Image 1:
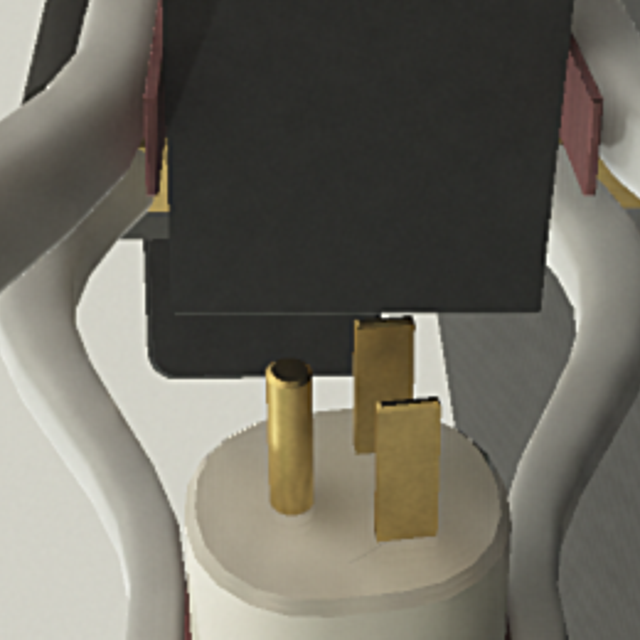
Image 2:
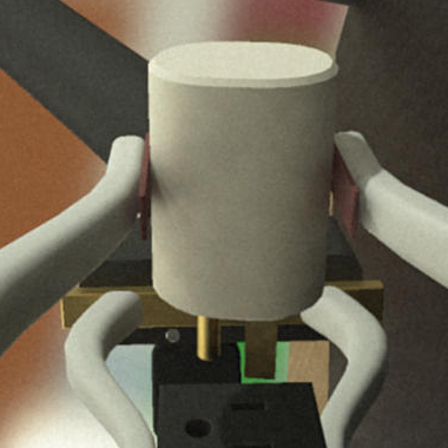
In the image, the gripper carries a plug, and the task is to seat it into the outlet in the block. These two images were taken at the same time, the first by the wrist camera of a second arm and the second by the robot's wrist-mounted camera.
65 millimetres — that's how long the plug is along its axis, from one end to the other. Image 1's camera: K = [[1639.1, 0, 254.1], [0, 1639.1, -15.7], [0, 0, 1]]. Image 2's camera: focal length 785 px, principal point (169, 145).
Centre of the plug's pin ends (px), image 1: (346, 364)
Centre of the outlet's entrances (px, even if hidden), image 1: (320, 225)
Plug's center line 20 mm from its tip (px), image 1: (346, 510)
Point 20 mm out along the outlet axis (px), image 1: (317, 374)
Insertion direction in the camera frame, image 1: [0.00, -0.88, -0.48]
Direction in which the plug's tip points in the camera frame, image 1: [-0.03, -0.89, -0.46]
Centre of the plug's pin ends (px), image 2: (236, 357)
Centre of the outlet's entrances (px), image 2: (226, 426)
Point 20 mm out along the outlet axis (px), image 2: (225, 347)
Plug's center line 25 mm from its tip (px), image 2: (238, 252)
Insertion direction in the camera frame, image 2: [0.04, 0.93, 0.37]
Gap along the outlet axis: 11.7 mm
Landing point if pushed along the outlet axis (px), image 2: (236, 401)
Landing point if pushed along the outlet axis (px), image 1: (349, 272)
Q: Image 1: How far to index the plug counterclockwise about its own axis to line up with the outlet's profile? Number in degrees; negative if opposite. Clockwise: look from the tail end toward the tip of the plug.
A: +7
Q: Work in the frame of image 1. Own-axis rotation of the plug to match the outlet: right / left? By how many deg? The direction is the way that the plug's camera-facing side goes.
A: 7° left
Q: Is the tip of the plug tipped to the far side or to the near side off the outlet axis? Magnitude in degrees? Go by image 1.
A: 1° to the far side
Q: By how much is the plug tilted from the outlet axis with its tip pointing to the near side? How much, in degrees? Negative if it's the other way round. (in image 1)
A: -1
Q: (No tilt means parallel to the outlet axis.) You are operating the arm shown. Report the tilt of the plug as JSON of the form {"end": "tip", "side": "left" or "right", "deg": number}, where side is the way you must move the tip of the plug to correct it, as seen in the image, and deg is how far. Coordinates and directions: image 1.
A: {"end": "tip", "side": "right", "deg": 2}
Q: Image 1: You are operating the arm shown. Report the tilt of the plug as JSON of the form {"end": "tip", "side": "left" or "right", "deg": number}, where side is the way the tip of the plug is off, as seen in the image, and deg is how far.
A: {"end": "tip", "side": "left", "deg": 2}
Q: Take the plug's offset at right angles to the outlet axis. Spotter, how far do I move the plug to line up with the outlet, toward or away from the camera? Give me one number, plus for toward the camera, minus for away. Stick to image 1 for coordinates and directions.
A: -7.4 mm
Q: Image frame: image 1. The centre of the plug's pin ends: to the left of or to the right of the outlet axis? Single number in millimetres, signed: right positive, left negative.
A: +3.0
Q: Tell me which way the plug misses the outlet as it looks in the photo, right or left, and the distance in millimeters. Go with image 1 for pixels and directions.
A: Right, 3.0 millimeters
